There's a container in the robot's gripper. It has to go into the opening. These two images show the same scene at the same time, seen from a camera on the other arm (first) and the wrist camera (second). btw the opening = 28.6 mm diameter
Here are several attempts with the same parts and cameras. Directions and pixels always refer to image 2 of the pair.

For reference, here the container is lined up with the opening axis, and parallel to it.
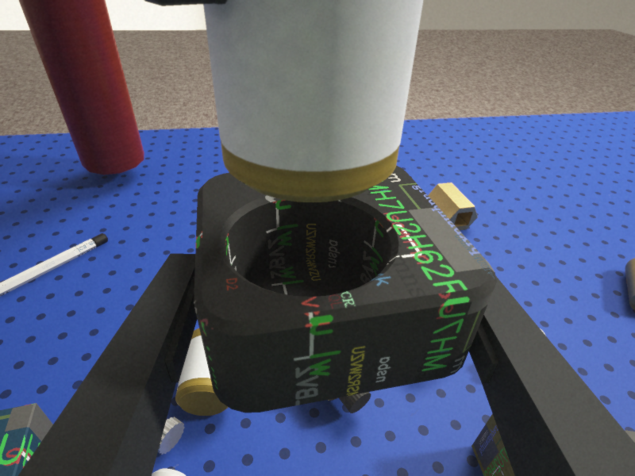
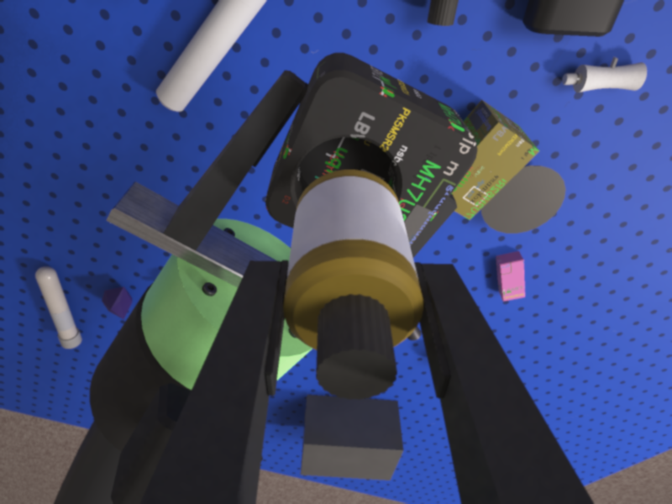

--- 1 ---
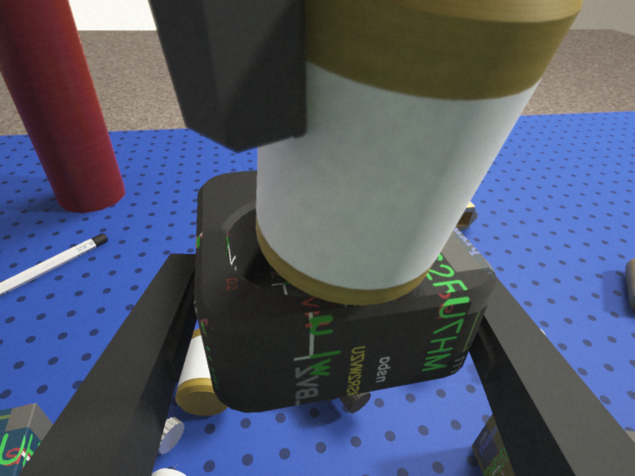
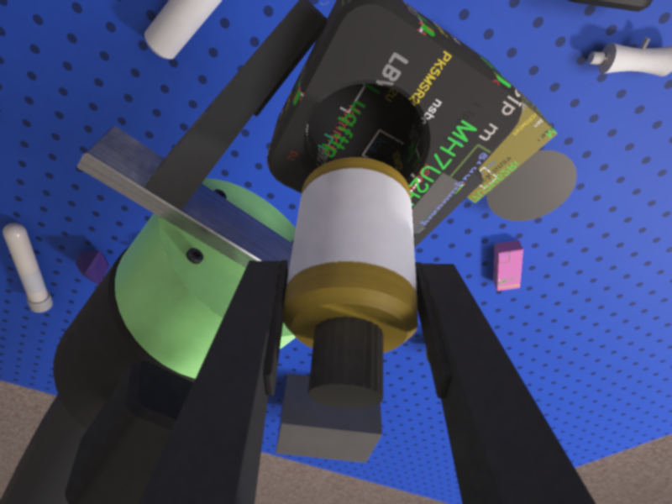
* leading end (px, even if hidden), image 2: (355, 194)
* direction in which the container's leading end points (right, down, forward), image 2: [0.08, -0.80, 0.59]

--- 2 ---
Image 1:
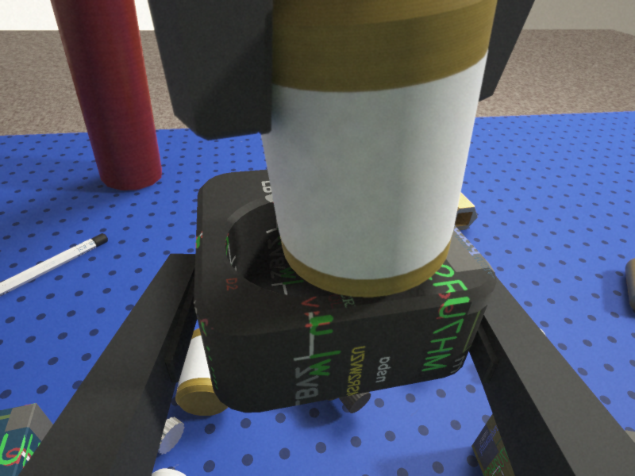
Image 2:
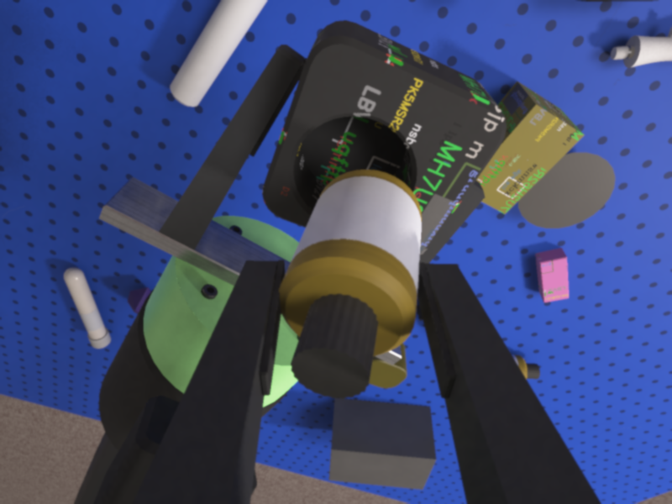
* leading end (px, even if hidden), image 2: (369, 213)
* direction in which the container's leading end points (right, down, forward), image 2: [0.21, -0.61, 0.77]

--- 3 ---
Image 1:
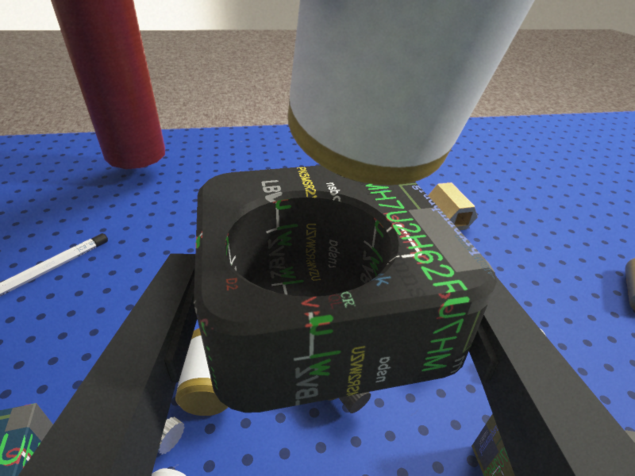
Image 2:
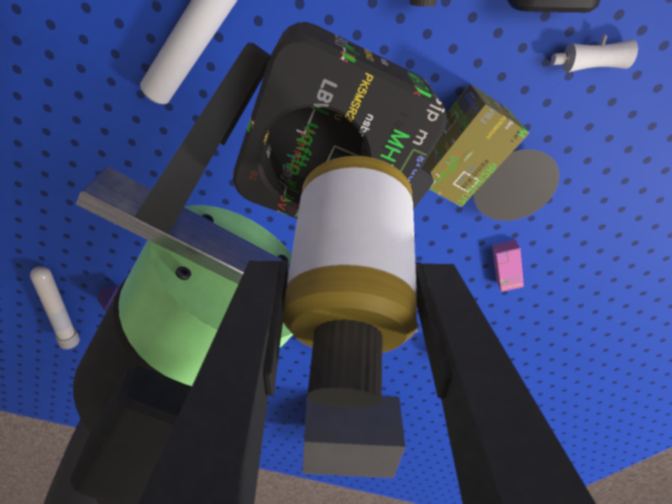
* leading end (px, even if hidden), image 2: (356, 191)
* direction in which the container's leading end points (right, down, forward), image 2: [0.09, -0.82, 0.56]

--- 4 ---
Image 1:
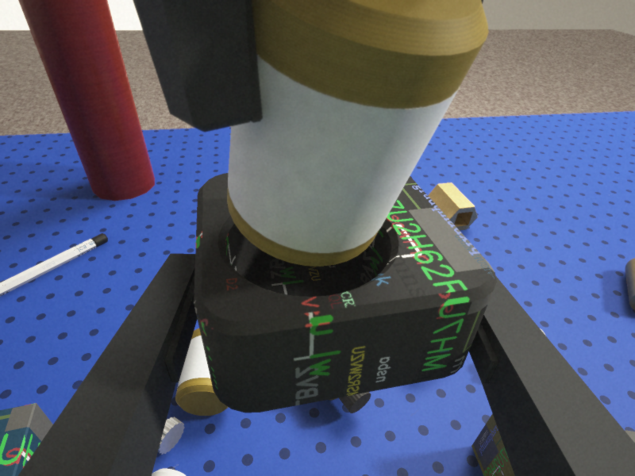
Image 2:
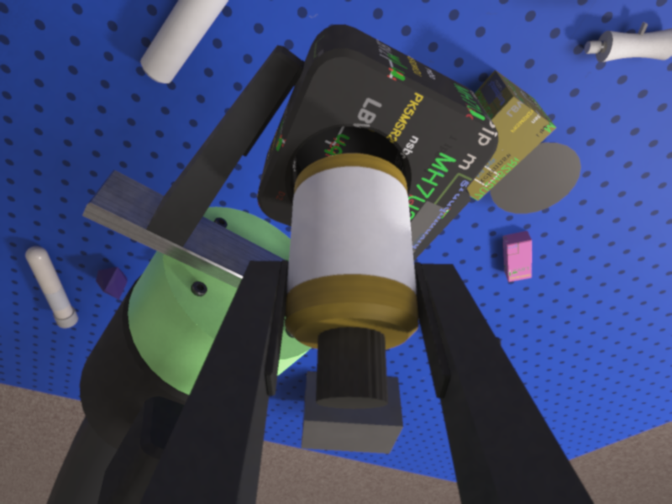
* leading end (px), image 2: (350, 185)
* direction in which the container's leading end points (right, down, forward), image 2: [0.02, -0.88, 0.48]
